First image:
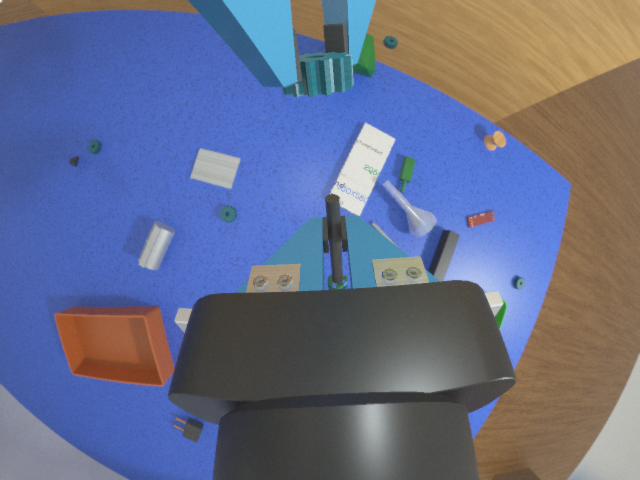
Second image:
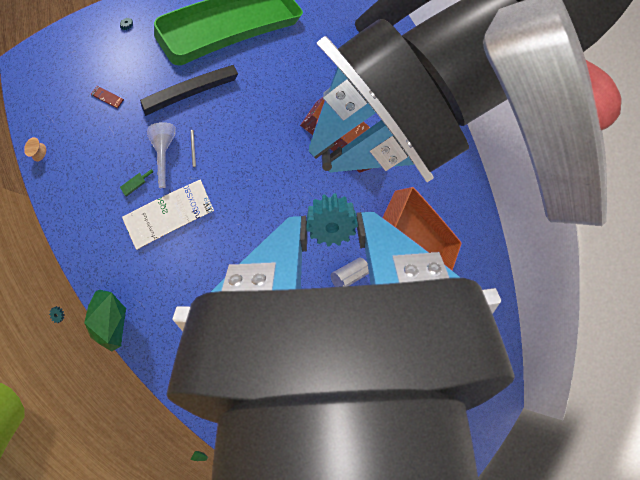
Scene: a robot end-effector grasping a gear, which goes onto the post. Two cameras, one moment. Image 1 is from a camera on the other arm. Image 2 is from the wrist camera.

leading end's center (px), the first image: (317, 87)
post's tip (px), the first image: (332, 198)
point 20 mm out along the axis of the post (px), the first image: (328, 150)
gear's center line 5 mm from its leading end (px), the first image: (316, 71)
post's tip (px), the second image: (327, 166)
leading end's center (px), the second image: (331, 213)
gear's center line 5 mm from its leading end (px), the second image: (331, 220)
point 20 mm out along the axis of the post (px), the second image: (328, 185)
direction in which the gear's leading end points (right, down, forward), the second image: [-0.01, -0.68, 0.74]
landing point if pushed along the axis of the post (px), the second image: (327, 169)
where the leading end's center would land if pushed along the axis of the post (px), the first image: (327, 196)
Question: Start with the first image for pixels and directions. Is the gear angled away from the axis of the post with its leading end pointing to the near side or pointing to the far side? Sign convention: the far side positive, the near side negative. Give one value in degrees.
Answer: -1
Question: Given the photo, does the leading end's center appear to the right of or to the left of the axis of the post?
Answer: left
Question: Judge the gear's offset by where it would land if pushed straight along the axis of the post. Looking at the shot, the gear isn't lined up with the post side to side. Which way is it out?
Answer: Left
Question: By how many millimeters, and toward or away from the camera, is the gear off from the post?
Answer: 1.2 mm away from the camera.
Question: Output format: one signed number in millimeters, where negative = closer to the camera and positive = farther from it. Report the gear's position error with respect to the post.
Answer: 1.2
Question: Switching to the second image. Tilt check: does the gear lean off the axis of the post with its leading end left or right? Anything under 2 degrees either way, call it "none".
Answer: none
